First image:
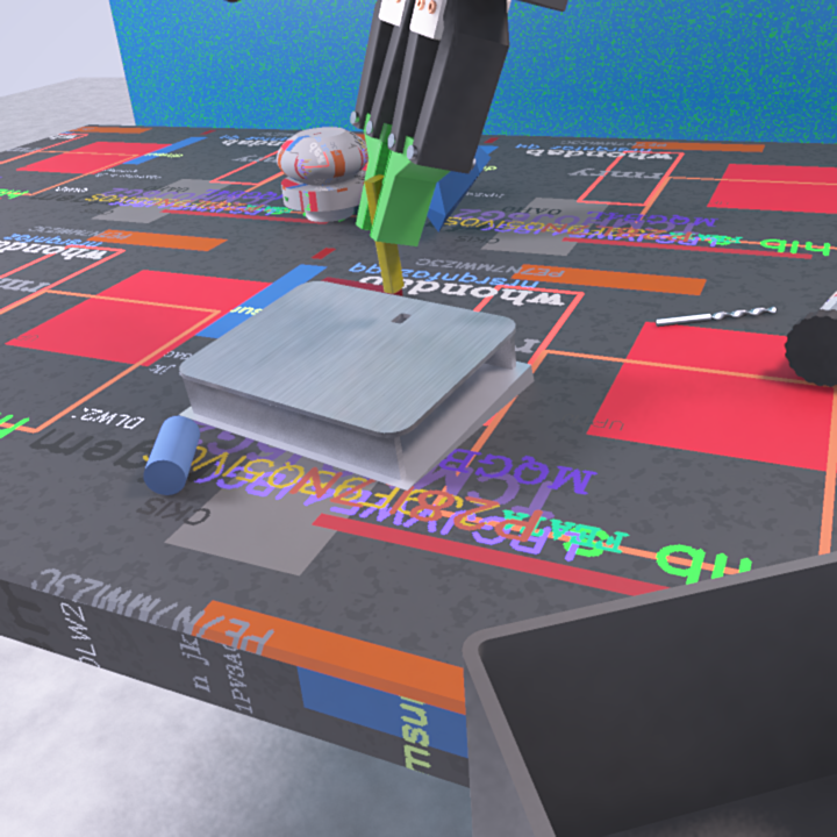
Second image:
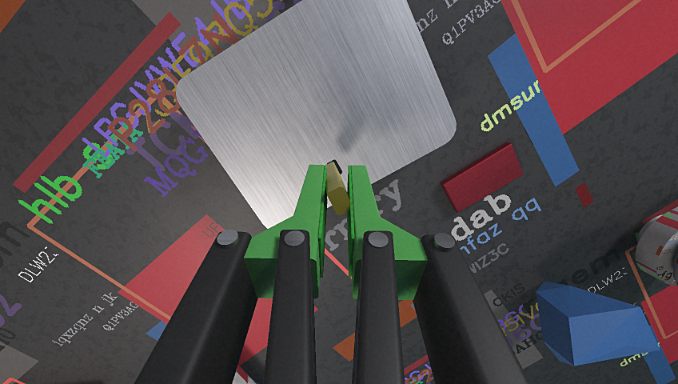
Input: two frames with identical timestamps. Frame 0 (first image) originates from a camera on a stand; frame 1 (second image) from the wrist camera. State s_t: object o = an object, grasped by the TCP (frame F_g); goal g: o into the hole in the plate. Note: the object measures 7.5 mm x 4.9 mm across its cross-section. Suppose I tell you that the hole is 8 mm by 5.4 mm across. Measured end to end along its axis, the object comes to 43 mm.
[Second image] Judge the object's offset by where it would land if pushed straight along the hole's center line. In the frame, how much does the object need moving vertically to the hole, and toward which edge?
1 mm, toward the bottom edge

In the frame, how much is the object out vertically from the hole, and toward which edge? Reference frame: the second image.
1 mm, toward the top edge

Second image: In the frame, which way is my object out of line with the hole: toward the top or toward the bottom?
top

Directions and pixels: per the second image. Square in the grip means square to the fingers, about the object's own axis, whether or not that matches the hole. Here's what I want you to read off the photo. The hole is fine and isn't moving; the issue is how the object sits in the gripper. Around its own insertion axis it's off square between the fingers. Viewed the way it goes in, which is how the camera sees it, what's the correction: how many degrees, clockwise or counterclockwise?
27 degrees clockwise

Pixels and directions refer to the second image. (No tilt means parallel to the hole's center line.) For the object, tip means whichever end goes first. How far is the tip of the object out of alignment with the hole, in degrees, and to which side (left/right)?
2 degrees, left

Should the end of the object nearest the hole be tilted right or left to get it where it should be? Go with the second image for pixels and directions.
right

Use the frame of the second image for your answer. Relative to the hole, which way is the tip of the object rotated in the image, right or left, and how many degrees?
Left, 2 degrees

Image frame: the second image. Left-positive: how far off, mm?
1 mm

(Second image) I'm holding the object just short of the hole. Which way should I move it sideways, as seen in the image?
Right.

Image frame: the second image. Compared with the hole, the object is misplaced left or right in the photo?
Left
